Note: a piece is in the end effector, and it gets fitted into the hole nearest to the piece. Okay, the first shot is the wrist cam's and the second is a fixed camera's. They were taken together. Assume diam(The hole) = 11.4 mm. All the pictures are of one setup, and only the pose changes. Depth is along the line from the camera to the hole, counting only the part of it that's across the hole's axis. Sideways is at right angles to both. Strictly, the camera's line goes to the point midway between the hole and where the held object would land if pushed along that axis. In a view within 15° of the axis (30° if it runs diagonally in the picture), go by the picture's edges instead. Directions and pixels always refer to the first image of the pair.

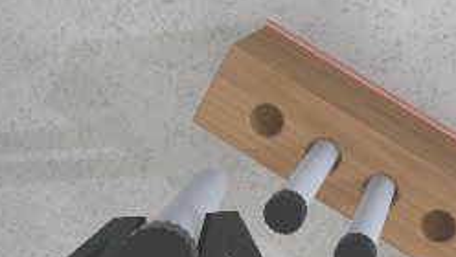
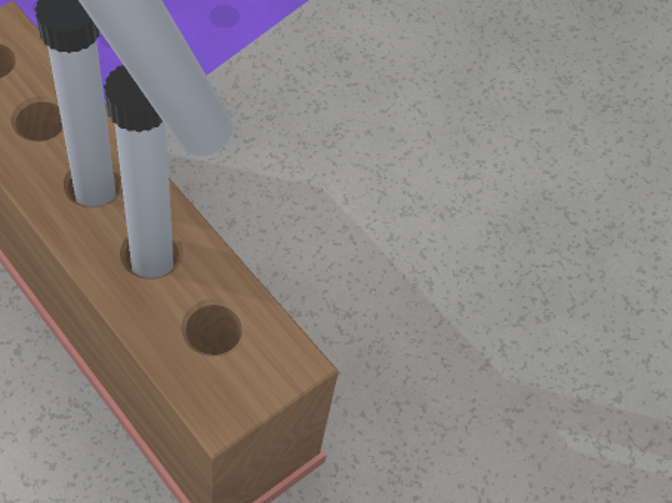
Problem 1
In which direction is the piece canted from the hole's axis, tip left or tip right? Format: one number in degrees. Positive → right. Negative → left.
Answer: -14
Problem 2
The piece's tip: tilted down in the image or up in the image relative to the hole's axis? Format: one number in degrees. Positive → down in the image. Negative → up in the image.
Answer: +13
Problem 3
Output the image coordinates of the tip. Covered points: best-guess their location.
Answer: (209, 184)
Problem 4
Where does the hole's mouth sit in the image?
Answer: (265, 121)
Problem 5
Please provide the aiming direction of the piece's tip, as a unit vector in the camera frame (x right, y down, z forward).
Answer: [-0.01, -0.05, 1.00]

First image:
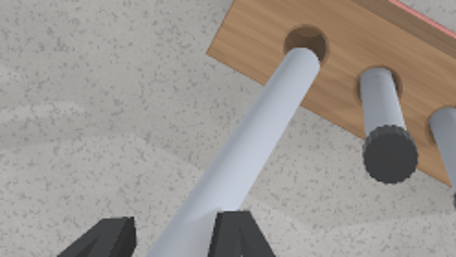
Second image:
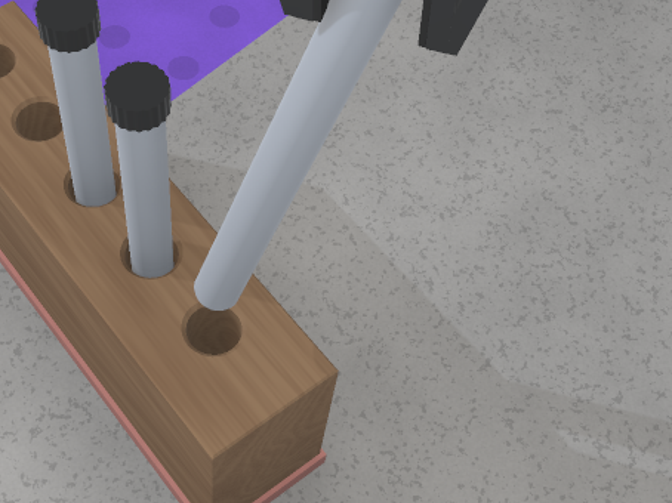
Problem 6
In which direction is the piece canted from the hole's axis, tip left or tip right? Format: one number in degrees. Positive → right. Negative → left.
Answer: +12
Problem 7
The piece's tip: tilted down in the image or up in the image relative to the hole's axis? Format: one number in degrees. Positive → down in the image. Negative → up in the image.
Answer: -11
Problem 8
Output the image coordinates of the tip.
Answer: (302, 62)
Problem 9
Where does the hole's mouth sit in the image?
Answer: (304, 48)
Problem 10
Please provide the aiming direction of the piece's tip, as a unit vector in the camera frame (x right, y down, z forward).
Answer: [0.28, -0.47, 0.84]

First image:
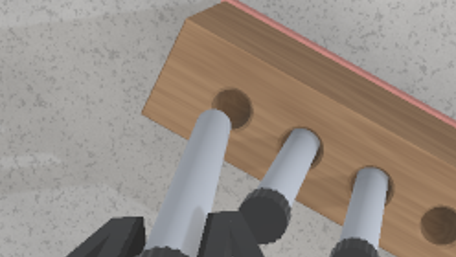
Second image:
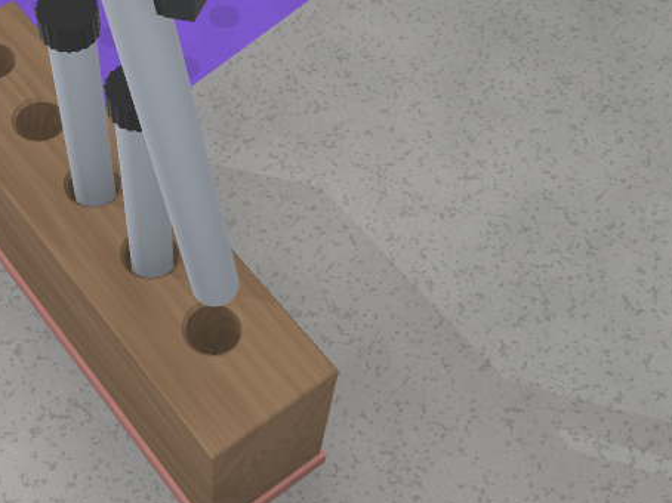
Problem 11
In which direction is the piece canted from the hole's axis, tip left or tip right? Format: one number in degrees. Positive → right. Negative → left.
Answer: -10
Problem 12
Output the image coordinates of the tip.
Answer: (213, 125)
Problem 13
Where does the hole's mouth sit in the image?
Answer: (230, 110)
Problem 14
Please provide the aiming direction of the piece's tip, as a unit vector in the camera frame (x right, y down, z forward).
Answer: [0.00, -0.26, 0.96]

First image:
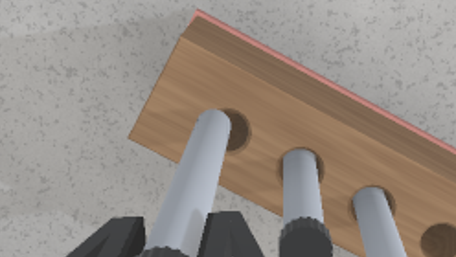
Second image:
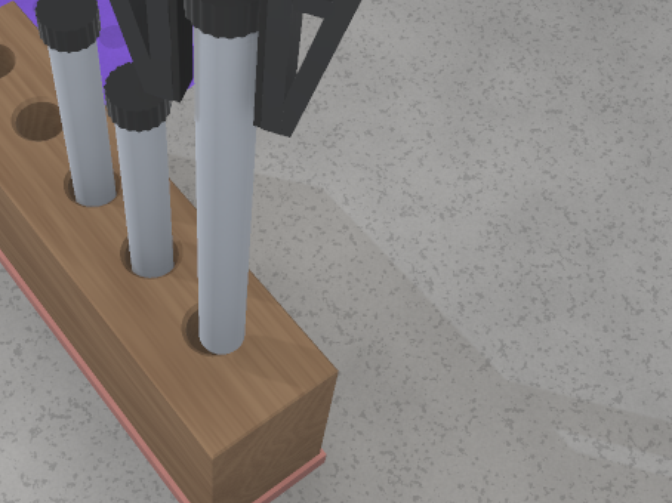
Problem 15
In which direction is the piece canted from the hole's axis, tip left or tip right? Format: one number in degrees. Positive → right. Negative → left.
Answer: 0
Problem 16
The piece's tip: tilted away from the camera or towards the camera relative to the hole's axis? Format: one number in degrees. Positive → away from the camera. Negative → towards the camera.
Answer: 0
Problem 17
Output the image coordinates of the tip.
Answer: (213, 125)
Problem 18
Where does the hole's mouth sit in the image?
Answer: (226, 132)
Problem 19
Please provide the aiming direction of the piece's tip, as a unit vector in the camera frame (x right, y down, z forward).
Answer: [0.00, -0.26, 0.96]

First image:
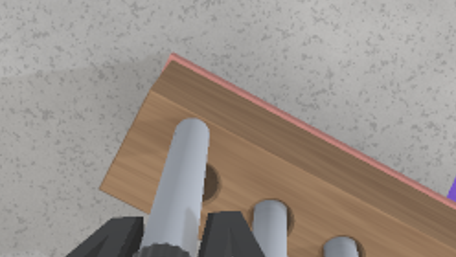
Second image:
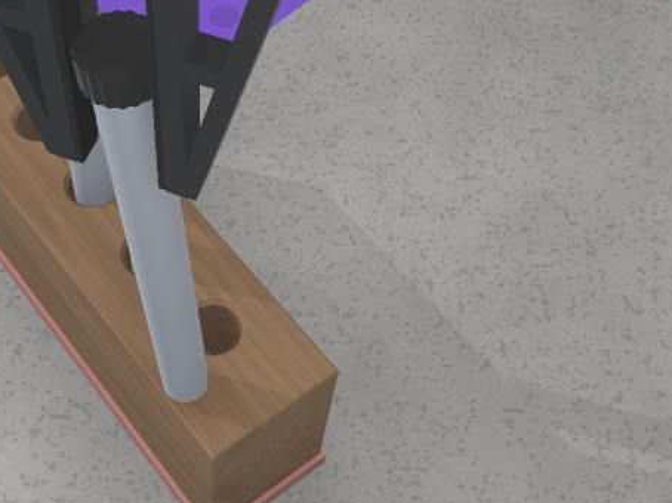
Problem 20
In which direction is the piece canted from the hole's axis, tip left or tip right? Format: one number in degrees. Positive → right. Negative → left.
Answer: -3
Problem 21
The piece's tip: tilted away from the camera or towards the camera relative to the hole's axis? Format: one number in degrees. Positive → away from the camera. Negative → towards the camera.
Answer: +3
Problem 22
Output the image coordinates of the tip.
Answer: (192, 134)
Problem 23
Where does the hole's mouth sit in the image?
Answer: (196, 183)
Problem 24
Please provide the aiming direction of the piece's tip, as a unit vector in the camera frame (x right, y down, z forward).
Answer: [-0.06, -0.23, 0.97]
